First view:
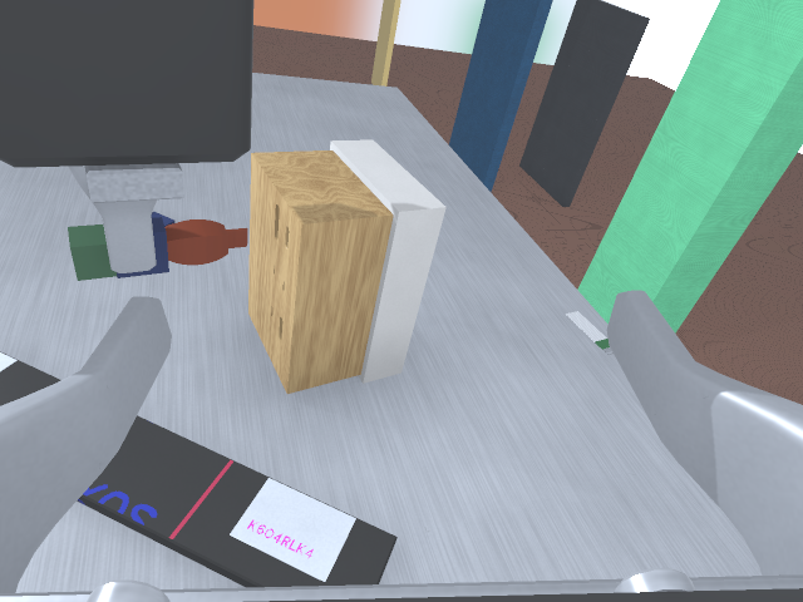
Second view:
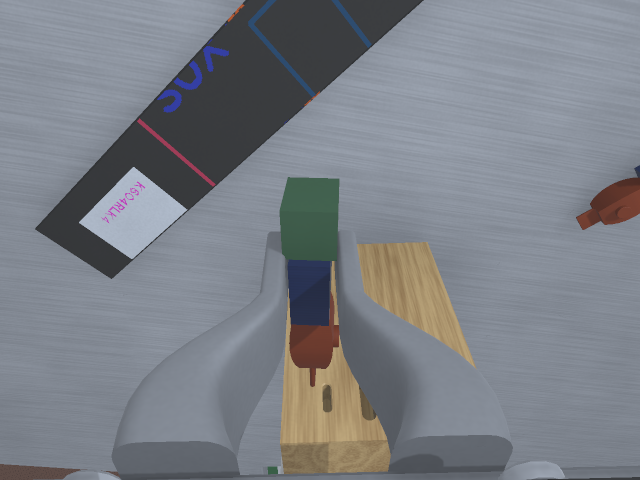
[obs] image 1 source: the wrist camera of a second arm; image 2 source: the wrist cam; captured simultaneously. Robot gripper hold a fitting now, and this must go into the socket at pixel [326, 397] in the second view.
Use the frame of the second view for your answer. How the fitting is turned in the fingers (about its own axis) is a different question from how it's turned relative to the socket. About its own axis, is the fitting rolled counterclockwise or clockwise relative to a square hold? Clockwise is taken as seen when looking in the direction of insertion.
Clockwise
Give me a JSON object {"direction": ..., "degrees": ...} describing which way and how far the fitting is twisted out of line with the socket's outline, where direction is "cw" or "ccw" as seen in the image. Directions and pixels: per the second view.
{"direction": "cw", "degrees": 4.4}
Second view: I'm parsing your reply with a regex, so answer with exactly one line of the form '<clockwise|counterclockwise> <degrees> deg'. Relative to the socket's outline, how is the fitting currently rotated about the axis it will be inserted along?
clockwise 4.4 deg
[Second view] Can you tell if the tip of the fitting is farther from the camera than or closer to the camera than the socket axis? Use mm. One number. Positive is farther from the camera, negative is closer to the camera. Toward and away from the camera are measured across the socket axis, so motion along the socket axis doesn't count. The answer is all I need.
-4.0
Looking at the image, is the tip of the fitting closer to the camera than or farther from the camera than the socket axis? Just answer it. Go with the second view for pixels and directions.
Closer
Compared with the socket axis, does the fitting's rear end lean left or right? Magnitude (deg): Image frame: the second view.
1.2° right
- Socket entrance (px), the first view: (286, 237)
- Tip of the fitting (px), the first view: (247, 237)
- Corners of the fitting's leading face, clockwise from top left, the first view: (247, 227), (248, 229), (247, 247), (246, 245)
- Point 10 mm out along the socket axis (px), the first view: (257, 241)
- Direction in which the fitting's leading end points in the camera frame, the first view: [0.87, -0.15, 0.48]
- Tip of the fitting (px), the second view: (313, 374)
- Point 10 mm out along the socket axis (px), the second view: (326, 372)
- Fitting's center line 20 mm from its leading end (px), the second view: (312, 311)
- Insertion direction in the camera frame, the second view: [0.02, 0.82, 0.57]
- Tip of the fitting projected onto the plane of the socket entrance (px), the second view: (315, 411)
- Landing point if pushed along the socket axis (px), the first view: (290, 232)
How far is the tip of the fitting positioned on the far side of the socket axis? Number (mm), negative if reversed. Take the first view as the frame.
-4.8
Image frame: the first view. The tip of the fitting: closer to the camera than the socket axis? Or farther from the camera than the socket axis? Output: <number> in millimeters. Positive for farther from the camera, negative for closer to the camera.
-4.8
